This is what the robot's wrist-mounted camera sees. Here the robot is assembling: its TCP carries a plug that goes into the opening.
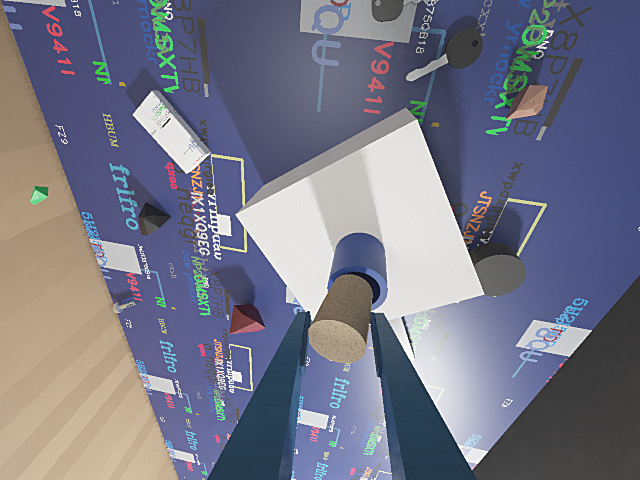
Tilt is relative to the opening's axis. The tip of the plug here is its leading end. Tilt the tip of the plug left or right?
Left

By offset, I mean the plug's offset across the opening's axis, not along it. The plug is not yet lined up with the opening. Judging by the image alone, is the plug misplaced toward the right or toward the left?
Toward the left

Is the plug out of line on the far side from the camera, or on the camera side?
On the camera side, 4.0 mm.
